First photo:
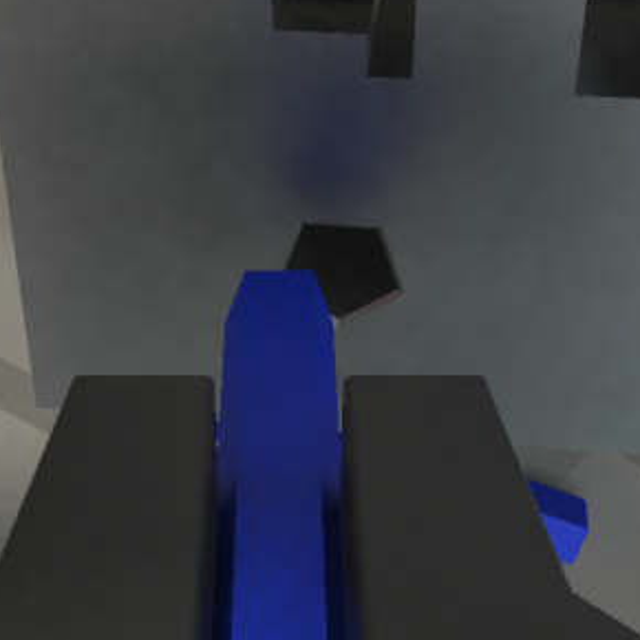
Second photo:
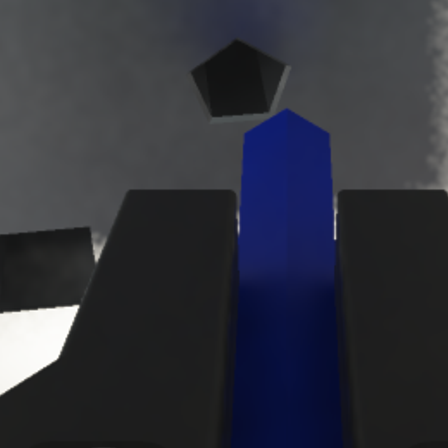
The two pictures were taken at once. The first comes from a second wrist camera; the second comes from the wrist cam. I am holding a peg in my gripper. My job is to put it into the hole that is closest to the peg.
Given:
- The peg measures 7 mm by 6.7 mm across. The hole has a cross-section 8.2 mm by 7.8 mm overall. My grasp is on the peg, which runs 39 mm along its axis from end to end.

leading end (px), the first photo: (279, 305)

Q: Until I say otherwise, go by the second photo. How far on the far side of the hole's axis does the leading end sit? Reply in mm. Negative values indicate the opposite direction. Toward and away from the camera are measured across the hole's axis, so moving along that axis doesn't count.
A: +2

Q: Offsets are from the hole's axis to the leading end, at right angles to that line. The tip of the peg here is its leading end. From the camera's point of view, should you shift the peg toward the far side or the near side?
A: The near side
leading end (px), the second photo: (286, 142)

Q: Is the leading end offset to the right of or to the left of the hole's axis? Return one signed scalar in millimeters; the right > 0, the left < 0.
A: +3

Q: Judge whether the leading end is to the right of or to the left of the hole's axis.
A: right
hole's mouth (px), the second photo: (239, 84)
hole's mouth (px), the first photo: (338, 272)

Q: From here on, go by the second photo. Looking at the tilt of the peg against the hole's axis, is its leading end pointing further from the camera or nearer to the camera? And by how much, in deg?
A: further, 1°

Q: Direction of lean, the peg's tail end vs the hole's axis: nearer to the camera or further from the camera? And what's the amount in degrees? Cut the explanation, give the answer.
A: nearer, 1°

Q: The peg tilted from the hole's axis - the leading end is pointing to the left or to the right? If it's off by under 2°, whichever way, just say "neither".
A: right

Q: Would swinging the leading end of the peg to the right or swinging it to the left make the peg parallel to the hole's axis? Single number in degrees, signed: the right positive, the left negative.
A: -7
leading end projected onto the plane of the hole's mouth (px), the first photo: (291, 249)
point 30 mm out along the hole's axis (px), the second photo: (283, 341)
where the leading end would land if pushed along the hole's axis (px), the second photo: (277, 97)
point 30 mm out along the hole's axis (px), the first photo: (283, 604)
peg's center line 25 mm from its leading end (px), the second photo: (286, 375)
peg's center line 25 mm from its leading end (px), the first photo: (279, 603)
